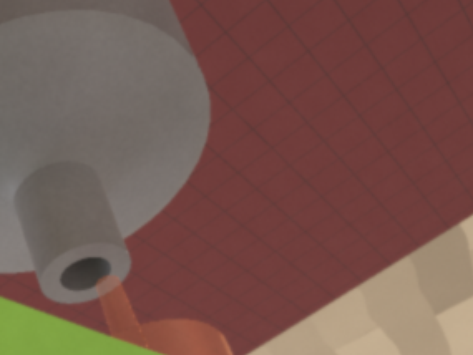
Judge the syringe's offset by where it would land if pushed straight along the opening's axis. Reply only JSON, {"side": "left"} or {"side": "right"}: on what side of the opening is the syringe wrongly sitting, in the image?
{"side": "right"}
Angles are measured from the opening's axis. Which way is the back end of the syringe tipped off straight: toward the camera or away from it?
The back end is tipped toward the camera.
